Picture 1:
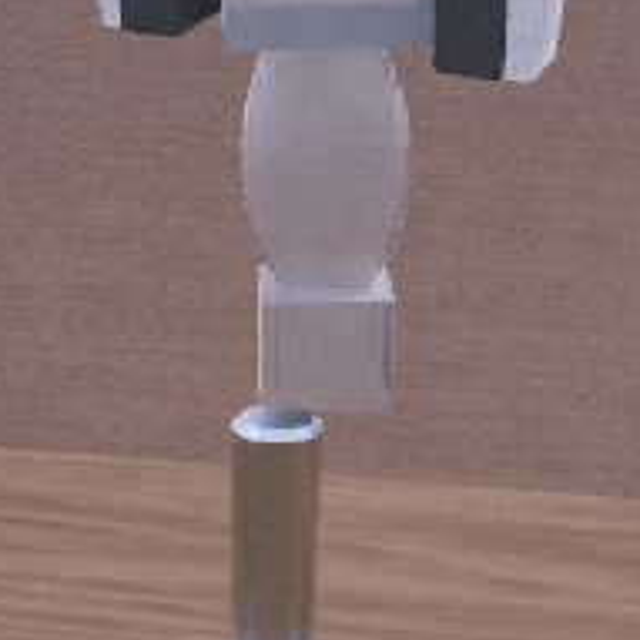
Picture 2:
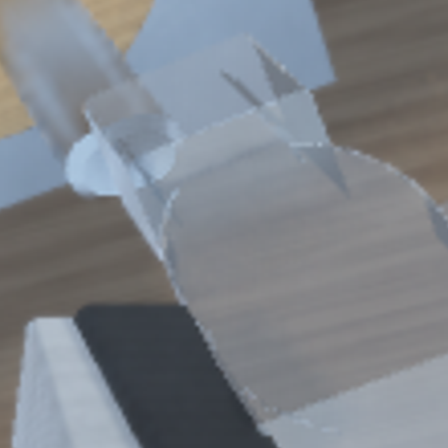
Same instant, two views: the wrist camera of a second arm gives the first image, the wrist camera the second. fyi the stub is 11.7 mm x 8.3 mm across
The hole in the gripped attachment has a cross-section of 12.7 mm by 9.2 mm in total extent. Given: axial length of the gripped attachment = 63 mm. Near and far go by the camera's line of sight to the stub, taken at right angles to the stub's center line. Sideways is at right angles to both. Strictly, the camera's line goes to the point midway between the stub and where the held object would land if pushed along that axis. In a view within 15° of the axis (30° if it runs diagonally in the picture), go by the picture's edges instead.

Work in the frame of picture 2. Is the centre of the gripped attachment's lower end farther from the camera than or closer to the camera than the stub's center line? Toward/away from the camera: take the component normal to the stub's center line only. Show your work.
Picture 2: leading end at [186, 123], stub at [129, 163]
Picture 1: leading end at [322, 389], stub at [276, 416]
Let g be the gap along the axis, d the offset away from picture 2's camera, and s the offset to the right in picture 2
s ≈ 6.6 mm
In picture 2 it looks -0.5 mm out along the axis: 0.55 g + 0.84 d - 0.03 s = -0.5
In picture 1 it looks 3.6 mm out along the axis: 0.86 g - 0.49 d + 0.13 s = 3.6
Solving: g = 2.2 mm, d = -1.8 mm
=> Closer

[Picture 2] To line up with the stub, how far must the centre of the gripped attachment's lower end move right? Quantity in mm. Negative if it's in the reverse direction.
-6.6

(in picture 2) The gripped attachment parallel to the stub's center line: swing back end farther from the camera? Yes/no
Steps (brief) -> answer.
If it were straight, the gripped attachment would be seen about 33° from end-on
It's seen about 29° from end-on
Its back end leans 33 - 29 = 4° closer to the camera, so its leading end points farther from the camera
=> Yes

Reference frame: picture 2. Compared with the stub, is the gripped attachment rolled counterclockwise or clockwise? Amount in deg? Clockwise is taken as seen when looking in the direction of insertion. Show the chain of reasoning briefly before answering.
Across its leading end, its midline runs from [103, 157] to [270, 88]
Matched to the stub, that would run from [102, 155] to [271, 90]
So it's rolled about 2° counterclockwise
=> Counterclockwise, 2°
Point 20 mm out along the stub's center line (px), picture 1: [278, 275]
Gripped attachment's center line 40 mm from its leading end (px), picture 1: [325, 86]
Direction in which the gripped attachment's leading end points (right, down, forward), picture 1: [0.07, 0.89, 0.44]
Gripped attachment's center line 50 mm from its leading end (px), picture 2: [420, 400]
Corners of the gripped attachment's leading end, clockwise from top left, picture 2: [79, 99], [247, 29], [293, 146], [127, 213]
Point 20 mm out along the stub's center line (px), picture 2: [201, 270]
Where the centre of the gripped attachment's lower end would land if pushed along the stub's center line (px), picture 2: [178, 113]
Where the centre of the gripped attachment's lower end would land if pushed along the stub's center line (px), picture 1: [322, 403]
